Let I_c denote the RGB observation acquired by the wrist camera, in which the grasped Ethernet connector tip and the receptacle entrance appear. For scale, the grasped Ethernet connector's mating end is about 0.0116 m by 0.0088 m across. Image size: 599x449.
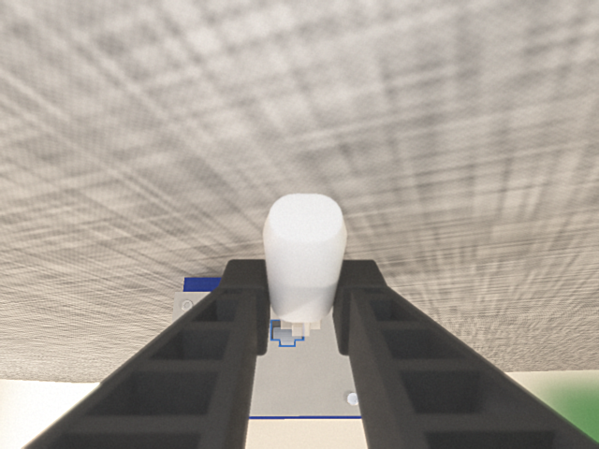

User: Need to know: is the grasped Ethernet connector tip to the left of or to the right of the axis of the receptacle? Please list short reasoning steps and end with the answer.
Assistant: Tip at (300, 318), receptacle at (287, 329)
Gap along the axis ≈ 35.1 mm
Pushed straight in, it lands at (298, 336)
Its miss has a component of 11.5 px right
Scale that way ≈ 2.65 px/mm
Offset = 11.5 / 2.65 = 4.3 mm
Final answer: right

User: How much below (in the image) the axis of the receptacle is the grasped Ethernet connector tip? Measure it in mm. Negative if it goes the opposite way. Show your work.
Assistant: Tip at (300, 318), receptacle at (287, 329)
Gap along the axis ≈ 35.1 mm
Pushed straight in, it lands at (298, 336)
Its miss has a component of 6.4 px toward the bottom of the picture
Scale that way ≈ 2.71 px/mm
Offset = 6.4 / 2.71 = 2.4 mm
Final answer: 2.4

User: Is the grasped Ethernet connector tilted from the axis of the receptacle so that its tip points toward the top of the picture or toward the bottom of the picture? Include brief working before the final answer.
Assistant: Tip at (300, 318)
50 mm back along its center line: (305, 231)
If it were straight, that would be at (305, 269)
The difference has a component of 39.5 px toward the top of the picture
At about 4.79 px/mm, that's 39.5 / 4.79 = 8.2 mm
Its back end leans asin(8.2 / 50) = 9° that way, so its tip points toward the bottom of the picture
Final answer: down

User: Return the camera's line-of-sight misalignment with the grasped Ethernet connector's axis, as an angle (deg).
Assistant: 20 degrees

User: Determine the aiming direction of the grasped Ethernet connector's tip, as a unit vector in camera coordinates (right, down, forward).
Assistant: [-0.02, 0.54, 0.84]
